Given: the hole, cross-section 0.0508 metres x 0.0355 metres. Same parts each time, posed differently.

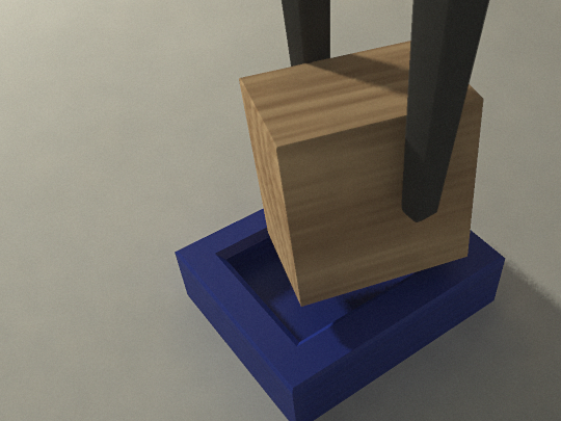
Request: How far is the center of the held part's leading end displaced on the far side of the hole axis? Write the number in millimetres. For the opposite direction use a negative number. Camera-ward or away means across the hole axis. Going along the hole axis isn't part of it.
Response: -1.5
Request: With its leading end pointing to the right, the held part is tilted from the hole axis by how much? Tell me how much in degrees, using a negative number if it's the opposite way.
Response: 3.1
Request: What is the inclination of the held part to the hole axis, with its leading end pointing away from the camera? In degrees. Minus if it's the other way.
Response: -4.4
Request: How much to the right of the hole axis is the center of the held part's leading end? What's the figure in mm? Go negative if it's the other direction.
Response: 7.5
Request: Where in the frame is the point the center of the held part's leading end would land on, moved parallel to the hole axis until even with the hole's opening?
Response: (364, 255)

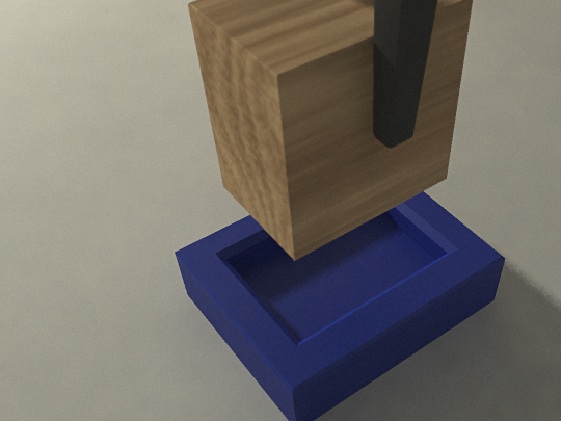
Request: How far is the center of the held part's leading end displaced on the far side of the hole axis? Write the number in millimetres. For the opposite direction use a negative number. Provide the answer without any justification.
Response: 0.0
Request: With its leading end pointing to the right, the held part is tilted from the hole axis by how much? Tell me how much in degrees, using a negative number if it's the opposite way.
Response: 0.0
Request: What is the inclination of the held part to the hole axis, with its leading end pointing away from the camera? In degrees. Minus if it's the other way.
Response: 0.0
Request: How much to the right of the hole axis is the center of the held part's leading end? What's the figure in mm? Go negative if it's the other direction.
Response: 0.0
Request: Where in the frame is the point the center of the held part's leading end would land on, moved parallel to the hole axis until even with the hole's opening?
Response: (337, 251)

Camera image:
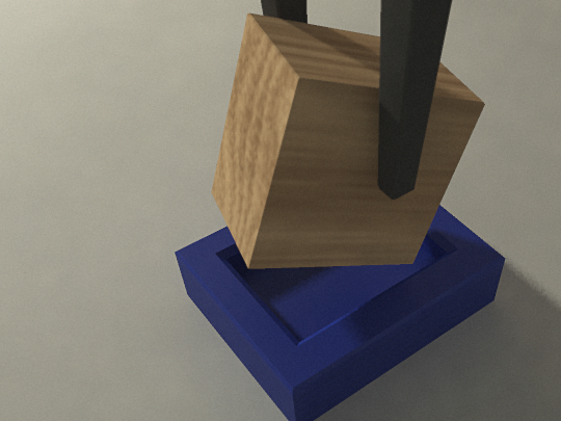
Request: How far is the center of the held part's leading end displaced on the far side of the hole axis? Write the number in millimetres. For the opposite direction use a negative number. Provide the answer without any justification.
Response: -2.6
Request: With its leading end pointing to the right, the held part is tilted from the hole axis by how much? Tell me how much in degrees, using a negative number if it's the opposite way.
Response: -17.8
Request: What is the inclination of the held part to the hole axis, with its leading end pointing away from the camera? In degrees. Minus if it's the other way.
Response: -11.3
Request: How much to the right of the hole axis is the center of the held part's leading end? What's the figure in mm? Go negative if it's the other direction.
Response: -6.4
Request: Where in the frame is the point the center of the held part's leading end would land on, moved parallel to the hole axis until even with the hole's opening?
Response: (315, 259)

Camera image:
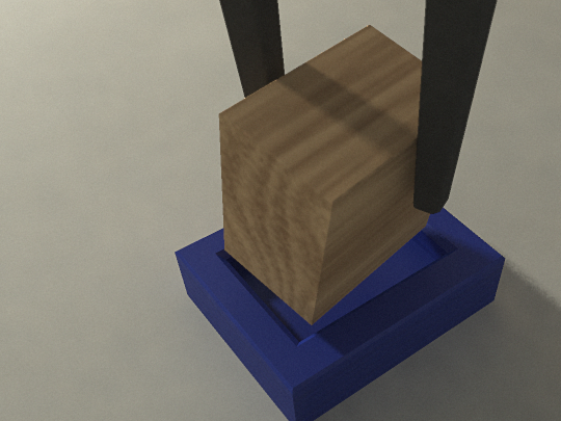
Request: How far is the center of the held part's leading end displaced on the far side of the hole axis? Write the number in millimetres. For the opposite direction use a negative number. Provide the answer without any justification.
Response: -1.6
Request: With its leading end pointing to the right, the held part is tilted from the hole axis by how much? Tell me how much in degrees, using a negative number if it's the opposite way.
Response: -7.5
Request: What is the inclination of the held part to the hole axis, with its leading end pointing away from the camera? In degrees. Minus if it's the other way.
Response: 7.3
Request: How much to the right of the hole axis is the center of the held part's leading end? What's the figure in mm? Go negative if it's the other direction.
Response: -2.2
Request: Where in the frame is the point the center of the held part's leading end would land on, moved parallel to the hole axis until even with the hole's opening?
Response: (329, 255)
